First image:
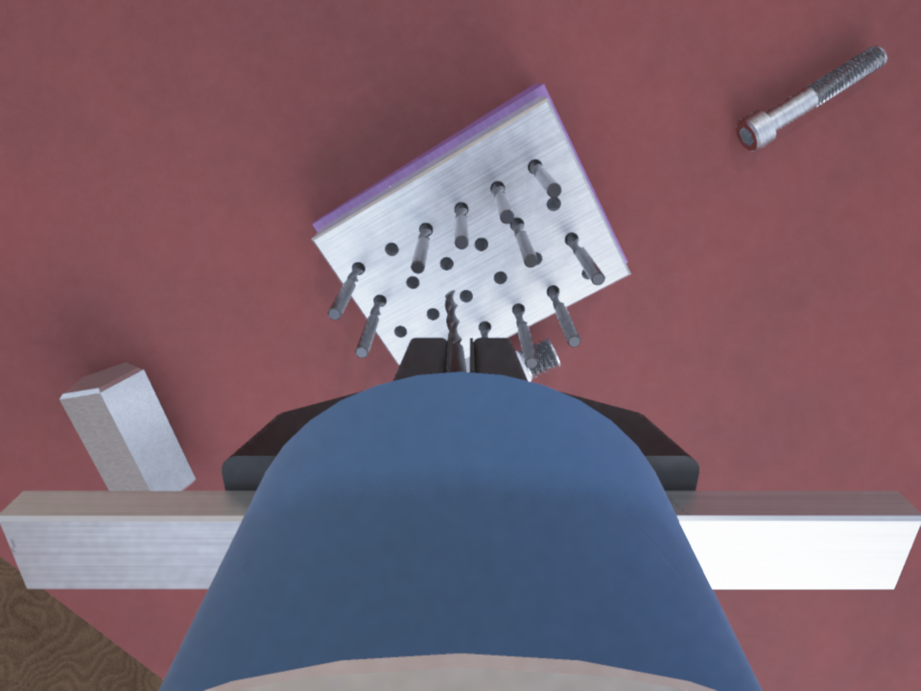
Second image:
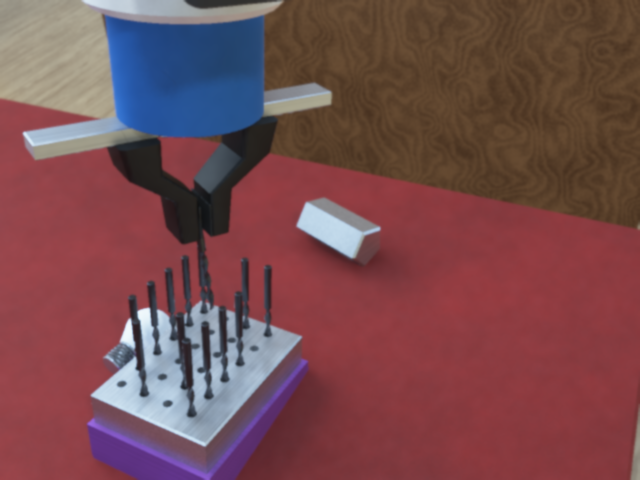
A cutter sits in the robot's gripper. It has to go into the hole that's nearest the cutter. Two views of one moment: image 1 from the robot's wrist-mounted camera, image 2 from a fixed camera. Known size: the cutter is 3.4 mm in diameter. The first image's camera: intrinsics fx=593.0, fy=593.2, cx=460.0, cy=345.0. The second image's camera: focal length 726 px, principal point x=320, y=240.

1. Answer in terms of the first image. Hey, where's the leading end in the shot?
x=450, y=294
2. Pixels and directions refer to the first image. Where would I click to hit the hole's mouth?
x=446, y=263
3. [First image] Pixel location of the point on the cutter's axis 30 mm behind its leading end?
x=456, y=352
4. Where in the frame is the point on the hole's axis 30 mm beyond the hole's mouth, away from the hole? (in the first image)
x=444, y=297
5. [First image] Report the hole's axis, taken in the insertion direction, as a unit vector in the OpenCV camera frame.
[0.00, -0.42, 0.91]
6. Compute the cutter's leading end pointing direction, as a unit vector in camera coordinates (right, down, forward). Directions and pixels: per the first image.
[-0.06, -0.51, 0.86]
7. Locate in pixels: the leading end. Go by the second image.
x=211, y=307
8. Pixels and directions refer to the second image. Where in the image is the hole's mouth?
x=217, y=354
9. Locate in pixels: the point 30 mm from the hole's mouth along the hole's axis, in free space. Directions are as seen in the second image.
x=215, y=300
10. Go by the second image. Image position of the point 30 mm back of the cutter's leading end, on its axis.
x=201, y=247
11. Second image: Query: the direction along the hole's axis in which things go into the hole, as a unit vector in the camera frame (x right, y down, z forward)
[-0.04, 0.86, 0.51]
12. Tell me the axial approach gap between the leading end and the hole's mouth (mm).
26.5 mm
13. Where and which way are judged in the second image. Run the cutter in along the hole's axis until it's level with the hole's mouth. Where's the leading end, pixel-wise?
x=214, y=355
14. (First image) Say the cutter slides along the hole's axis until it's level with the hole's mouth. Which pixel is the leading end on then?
x=451, y=265
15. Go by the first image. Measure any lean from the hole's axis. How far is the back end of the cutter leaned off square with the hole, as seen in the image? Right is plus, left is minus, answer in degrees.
4°
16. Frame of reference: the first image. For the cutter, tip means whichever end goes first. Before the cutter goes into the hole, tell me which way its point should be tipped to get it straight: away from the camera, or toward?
Away
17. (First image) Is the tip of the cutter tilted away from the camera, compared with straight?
No
